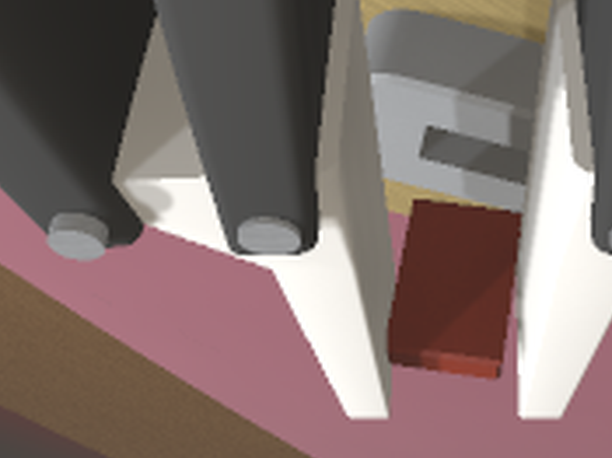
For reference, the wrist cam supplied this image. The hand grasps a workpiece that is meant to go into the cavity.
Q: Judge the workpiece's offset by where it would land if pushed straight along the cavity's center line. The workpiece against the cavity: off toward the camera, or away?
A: toward the camera

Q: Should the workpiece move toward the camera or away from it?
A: away

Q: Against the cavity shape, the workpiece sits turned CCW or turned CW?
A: CCW

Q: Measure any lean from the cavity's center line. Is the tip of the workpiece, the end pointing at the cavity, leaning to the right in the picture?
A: No
